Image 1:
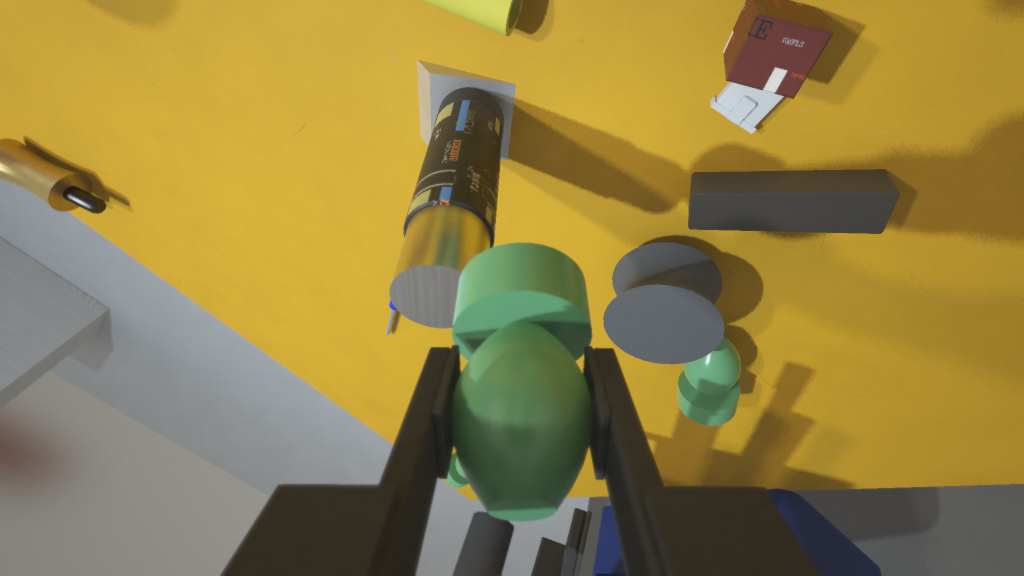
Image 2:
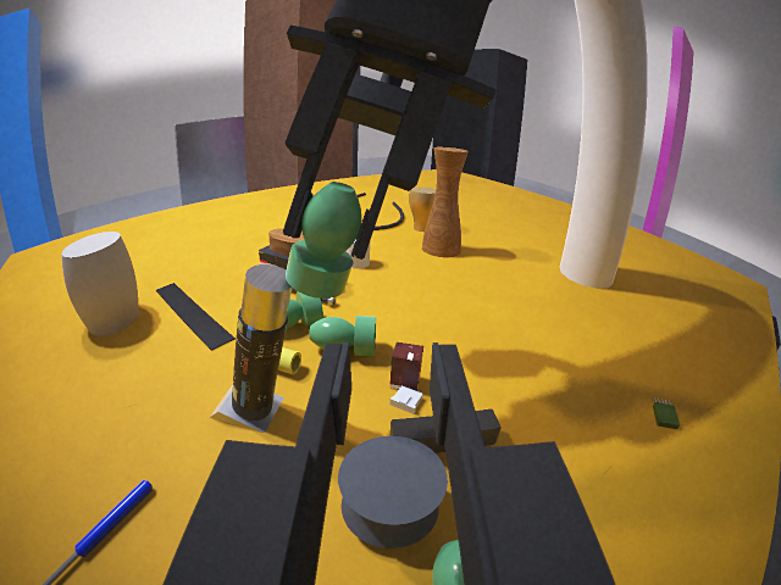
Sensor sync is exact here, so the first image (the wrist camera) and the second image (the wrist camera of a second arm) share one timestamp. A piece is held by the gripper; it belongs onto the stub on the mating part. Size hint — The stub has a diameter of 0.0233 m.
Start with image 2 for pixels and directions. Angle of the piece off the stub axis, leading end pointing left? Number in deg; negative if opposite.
0
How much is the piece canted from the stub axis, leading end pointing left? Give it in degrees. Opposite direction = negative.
0
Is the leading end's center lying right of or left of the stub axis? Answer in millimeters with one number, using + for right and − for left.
22
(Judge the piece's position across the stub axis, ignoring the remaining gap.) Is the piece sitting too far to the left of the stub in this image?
No
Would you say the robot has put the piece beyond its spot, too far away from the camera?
Yes
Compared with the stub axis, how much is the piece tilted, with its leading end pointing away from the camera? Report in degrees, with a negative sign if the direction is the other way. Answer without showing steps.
0
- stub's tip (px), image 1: (437, 299)
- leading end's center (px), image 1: (522, 289)
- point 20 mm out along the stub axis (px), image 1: (424, 368)
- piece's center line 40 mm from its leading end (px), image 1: (521, 460)
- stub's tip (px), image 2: (269, 277)
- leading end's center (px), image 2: (315, 280)
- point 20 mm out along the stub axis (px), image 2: (276, 240)
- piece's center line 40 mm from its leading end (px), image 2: (337, 203)
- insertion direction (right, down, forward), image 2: [-0.32, 0.81, 0.49]
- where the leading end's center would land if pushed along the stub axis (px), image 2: (314, 284)
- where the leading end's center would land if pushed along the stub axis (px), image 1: (522, 282)
